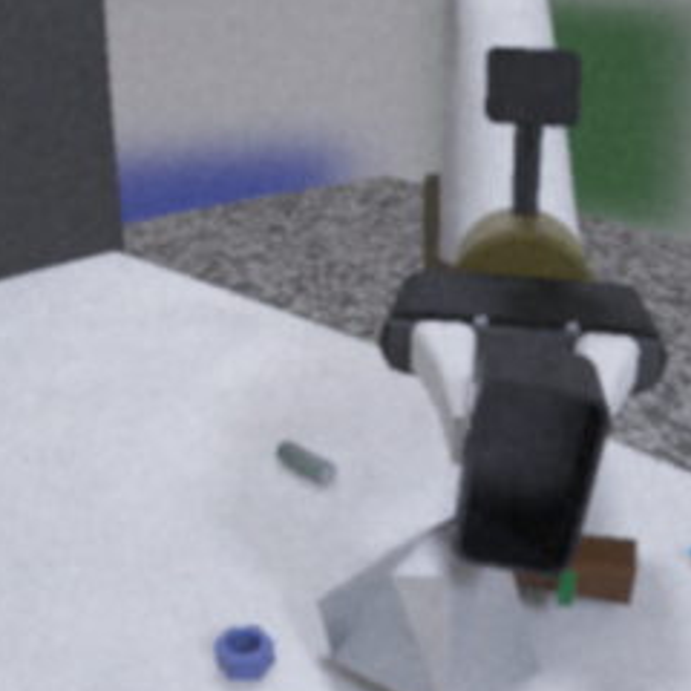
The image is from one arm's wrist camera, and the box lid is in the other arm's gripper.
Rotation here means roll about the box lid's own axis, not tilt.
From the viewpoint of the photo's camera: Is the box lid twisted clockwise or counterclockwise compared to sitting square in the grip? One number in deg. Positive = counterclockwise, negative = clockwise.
-5
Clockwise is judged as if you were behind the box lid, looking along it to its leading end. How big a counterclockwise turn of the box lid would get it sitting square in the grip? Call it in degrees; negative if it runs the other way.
-5
